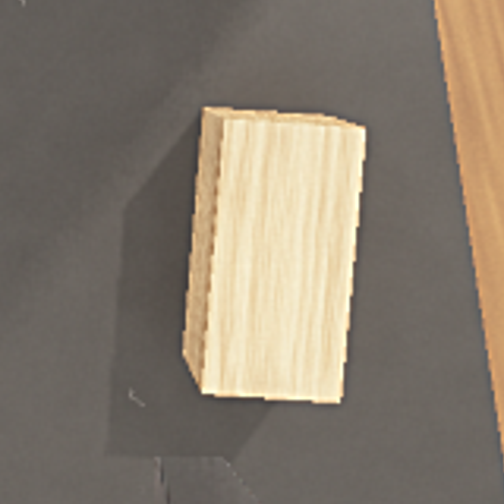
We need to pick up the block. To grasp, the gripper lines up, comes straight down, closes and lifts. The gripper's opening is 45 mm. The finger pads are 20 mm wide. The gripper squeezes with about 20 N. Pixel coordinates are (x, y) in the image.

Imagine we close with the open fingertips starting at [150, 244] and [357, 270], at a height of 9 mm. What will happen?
It's held firmly, and lifts cleanly.
